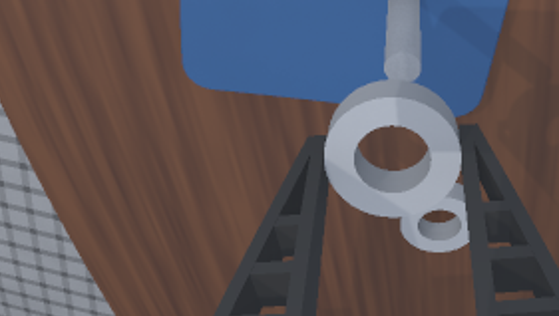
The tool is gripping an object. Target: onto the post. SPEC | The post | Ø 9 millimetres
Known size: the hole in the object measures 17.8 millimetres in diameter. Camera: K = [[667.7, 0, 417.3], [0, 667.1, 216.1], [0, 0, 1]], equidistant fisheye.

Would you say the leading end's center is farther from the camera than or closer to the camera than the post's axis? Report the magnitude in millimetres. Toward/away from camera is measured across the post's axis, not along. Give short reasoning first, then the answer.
Leading end at (393, 139), post at (402, 68)
Gap along the axis ≈ 10.8 mm
Pushed straight on, it lands at (394, 113)
Its miss has a component of 45.1 px farther from the camera
Scale that way ≈ 3.33 px/mm
Offset = 45.1 / 3.33 = 13.5 mm
Final answer: 13.5 mm farther
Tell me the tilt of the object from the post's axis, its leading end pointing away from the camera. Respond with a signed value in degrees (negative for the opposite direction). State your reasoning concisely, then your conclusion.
Leading end at (393, 139)
10 mm back along its center line: (392, 159)
If it were straight, that would be at (392, 165)
The difference has a component of 6.0 px closer to the camera
At about 3.33 px/mm, that's 6.0 / 3.33 = 1.8 mm
Its back end leans asin(1.8 / 10) = 10° that way, so its leading end points farther from the camera
Final answer: 10
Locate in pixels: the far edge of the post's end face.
(402, 83)
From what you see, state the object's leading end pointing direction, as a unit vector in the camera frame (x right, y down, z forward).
[-0.01, -0.56, 0.83]
